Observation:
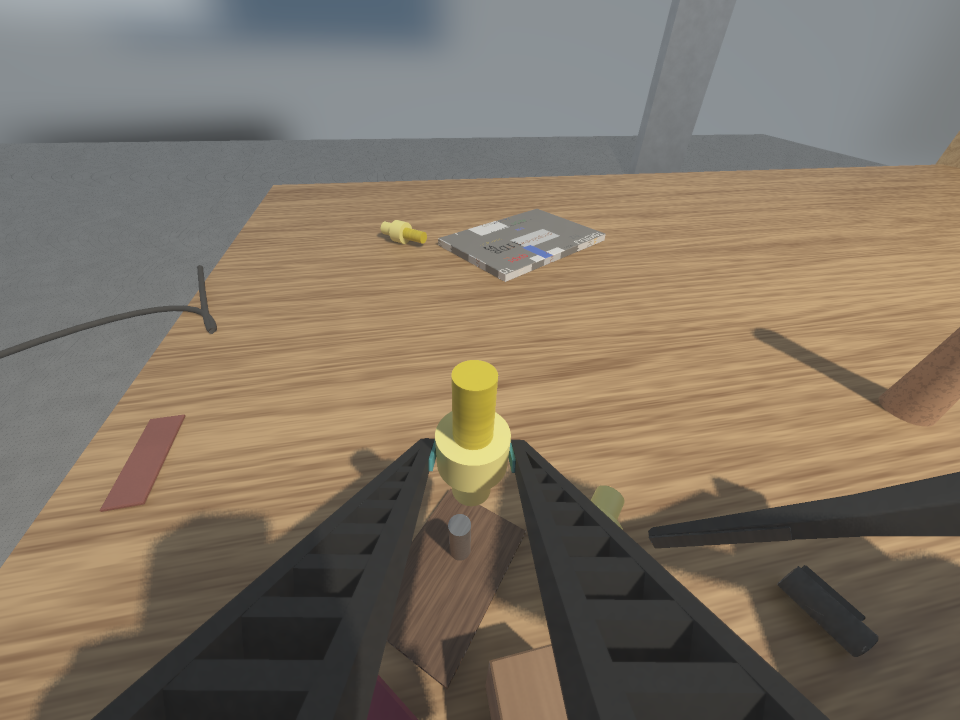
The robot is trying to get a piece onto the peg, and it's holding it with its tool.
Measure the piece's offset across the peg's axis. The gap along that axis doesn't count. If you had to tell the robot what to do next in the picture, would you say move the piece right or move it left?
I'd say move it left.
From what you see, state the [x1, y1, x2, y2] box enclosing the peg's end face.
[448, 514, 470, 536]
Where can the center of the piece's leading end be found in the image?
[471, 488]
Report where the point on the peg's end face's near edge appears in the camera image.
[459, 536]
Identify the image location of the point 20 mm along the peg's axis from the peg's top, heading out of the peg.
[459, 498]
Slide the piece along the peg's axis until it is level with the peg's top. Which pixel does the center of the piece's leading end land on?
[470, 528]
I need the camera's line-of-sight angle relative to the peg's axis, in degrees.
27
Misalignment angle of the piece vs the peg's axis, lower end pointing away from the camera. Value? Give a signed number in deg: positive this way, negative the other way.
-1
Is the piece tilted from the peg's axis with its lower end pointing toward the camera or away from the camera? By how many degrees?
1° toward
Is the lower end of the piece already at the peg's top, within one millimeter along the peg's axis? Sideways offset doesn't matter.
No
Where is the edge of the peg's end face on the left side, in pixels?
[448, 525]
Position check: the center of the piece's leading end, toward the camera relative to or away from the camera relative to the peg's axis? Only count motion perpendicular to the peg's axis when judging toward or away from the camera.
Toward
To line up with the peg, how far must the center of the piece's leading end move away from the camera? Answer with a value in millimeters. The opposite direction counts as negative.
1.6
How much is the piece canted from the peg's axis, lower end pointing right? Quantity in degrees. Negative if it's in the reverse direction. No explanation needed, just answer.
0
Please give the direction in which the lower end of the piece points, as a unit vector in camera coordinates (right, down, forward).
[-0.03, 0.78, 0.63]
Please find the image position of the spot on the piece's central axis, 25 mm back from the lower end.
[472, 443]
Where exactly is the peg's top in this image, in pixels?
[459, 524]
